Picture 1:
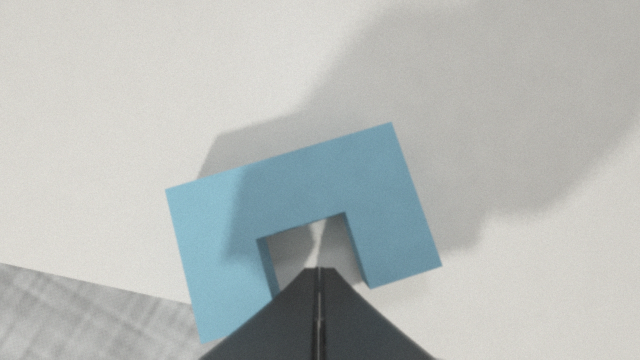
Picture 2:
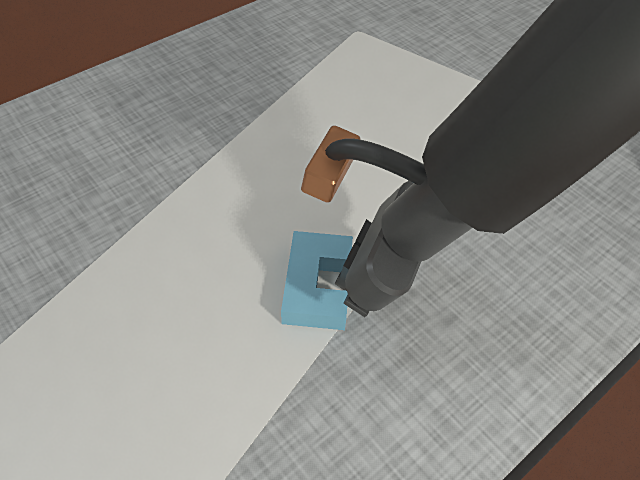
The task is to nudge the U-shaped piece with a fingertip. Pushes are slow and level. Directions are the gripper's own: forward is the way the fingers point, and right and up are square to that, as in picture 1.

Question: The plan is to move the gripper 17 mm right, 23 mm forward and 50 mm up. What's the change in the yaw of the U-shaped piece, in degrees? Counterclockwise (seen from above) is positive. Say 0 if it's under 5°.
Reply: 40
